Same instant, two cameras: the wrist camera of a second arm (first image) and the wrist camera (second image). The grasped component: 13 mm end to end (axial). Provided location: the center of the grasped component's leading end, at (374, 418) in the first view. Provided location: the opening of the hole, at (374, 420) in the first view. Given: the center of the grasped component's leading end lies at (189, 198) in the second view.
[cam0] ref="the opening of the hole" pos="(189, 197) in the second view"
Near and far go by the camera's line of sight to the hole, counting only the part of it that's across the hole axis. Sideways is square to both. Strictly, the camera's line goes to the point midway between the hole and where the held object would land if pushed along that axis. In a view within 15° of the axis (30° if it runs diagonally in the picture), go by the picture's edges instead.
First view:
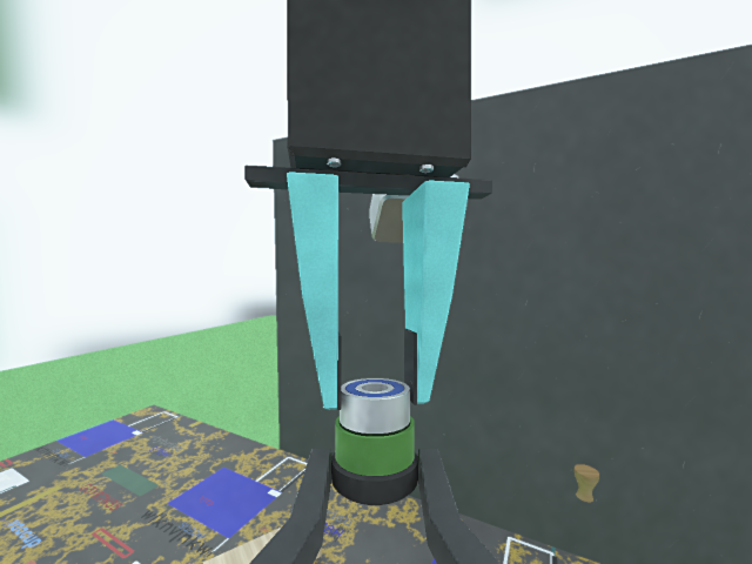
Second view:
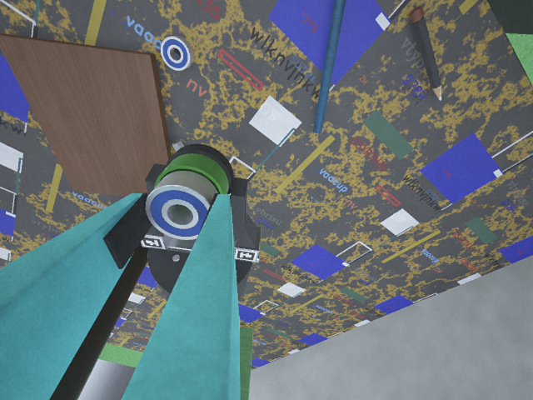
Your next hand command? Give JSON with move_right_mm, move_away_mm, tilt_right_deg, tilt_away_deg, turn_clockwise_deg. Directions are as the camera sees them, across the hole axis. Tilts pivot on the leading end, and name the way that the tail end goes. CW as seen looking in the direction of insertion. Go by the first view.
{"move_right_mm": 0.0, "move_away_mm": 0.2, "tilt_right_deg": 0, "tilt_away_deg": 0, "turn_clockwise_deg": 0}
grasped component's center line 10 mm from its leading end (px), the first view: (374, 394)
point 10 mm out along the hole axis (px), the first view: (374, 396)
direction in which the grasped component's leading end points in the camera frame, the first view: [0.00, 1.00, 0.02]
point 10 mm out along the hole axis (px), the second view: (182, 209)
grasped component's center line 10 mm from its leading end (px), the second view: (182, 211)
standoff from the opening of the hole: 1 mm
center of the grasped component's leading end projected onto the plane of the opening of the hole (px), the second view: (189, 197)
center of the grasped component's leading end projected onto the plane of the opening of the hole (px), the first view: (374, 421)
